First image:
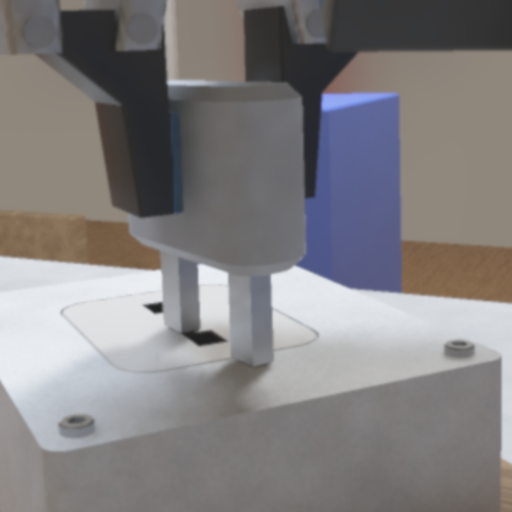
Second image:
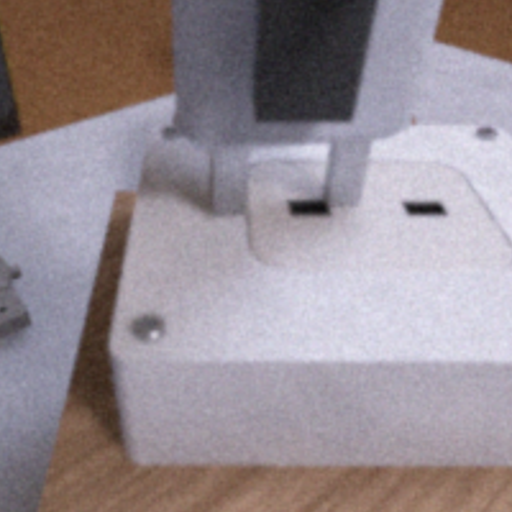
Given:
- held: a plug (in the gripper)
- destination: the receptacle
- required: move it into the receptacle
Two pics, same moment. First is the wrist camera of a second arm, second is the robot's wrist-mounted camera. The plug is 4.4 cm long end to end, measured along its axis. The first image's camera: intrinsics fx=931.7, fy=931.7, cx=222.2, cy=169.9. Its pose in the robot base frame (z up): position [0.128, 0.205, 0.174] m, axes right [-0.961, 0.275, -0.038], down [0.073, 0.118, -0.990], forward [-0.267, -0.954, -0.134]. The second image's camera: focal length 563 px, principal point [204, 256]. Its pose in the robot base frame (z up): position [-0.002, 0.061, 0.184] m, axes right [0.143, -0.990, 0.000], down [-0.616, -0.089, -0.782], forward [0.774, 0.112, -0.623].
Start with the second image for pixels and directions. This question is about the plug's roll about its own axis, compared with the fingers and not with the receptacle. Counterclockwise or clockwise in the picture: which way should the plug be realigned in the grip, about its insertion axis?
clockwise
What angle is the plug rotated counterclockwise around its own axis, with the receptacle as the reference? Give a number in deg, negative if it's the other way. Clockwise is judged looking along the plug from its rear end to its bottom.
+9
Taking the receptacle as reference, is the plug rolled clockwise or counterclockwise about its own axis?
counterclockwise
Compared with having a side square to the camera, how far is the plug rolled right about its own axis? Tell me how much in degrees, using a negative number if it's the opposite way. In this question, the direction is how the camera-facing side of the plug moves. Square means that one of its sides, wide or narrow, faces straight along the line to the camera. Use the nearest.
+18
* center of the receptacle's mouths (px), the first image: [182, 321]
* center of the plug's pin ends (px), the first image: [215, 344]
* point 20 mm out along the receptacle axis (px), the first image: [177, 214]
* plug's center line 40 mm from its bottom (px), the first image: [205, 107]
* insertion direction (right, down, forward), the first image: [0.04, 0.99, 0.13]
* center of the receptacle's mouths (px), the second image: [366, 208]
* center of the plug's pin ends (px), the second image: [284, 207]
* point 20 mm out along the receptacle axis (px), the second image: [388, 109]
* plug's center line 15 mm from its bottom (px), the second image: [292, 135]
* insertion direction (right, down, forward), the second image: [0.00, 0.78, 0.62]
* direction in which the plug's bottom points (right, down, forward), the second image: [0.00, 0.78, 0.62]
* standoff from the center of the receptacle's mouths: 0 mm
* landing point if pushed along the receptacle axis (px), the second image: [284, 207]
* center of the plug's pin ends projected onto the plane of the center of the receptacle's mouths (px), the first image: [215, 345]
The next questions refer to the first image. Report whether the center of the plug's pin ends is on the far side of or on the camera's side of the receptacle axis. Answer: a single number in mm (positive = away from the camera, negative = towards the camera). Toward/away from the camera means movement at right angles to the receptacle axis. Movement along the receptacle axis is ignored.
-15
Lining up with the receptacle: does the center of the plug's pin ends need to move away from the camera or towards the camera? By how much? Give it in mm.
away, 15 mm
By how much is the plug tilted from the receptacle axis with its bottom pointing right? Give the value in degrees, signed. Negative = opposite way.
0
